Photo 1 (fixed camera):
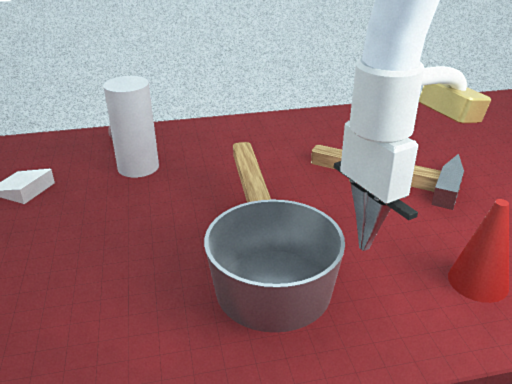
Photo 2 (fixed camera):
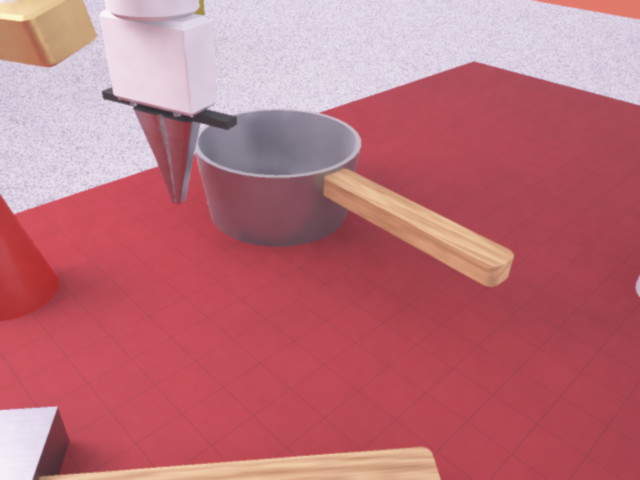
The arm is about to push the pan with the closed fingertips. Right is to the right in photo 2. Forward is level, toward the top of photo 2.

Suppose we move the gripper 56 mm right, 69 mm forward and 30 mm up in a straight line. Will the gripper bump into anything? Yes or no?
Yes
